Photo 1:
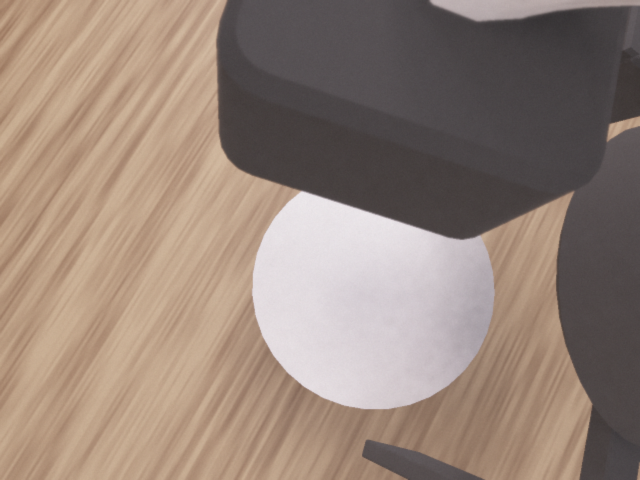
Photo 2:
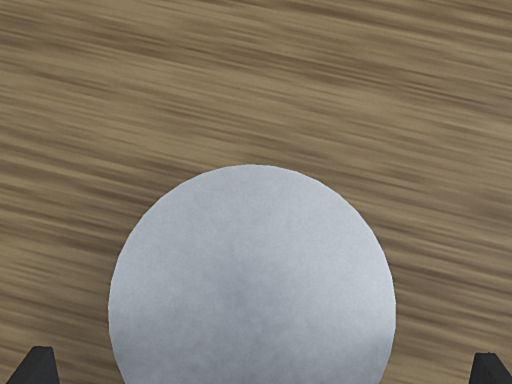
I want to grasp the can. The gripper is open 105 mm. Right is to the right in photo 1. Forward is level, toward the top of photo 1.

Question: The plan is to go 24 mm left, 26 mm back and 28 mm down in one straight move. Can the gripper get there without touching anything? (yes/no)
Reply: no
